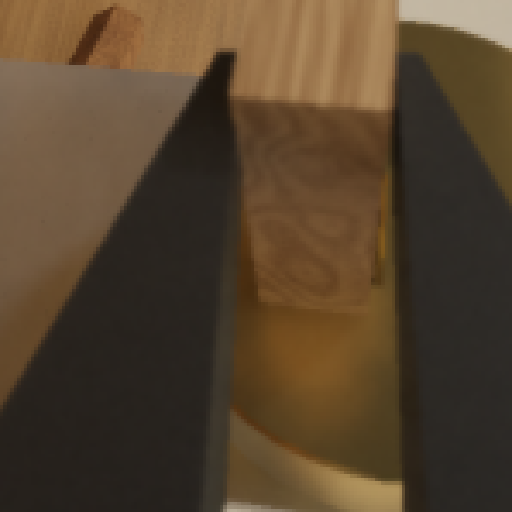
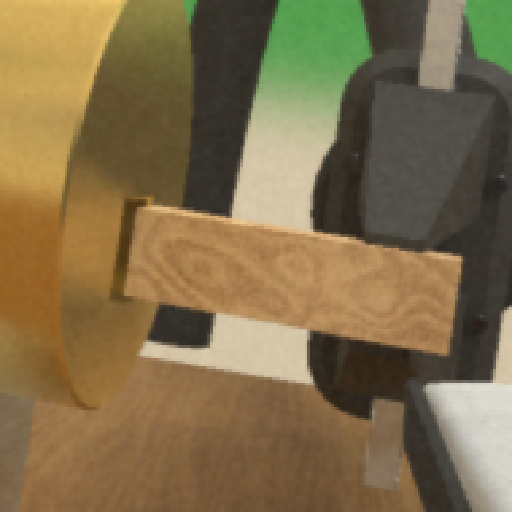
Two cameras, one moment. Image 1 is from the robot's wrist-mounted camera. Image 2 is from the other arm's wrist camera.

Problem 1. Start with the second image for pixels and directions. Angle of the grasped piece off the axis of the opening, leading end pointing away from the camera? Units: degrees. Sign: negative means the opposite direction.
-1
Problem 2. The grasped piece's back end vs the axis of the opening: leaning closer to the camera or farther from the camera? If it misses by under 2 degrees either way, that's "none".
none
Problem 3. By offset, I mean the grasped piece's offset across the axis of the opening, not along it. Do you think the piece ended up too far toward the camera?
No
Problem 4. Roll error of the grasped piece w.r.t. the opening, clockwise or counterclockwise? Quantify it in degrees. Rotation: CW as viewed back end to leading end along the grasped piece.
clockwise, 1 degree
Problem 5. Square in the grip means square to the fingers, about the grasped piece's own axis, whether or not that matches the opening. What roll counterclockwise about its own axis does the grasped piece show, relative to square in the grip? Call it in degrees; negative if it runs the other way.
-5
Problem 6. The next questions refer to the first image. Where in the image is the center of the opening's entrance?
[322, 221]
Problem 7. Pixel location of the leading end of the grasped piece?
[318, 258]
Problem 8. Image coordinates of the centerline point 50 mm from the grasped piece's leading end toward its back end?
[318, 91]
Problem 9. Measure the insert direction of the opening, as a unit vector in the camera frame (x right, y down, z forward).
[0.09, 0.60, 0.79]
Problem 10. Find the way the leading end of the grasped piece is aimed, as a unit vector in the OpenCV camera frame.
[0.09, 0.60, 0.80]
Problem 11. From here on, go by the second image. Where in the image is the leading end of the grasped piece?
[141, 249]
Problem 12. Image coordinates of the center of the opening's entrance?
[131, 250]
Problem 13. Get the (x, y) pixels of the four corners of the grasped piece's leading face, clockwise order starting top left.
[137, 207], [158, 206], [145, 289], [123, 295]
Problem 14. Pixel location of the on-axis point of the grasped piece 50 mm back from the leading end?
[396, 294]
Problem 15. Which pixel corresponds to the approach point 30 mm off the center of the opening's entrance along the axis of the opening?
[285, 276]
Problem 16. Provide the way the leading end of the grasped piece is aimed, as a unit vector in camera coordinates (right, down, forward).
[-0.96, -0.14, 0.23]
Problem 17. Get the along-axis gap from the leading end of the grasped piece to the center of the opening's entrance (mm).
0 mm
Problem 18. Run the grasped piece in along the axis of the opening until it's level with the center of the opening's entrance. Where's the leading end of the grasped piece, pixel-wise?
[140, 249]
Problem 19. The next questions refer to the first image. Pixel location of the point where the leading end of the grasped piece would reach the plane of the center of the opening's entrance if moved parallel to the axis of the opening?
[318, 259]
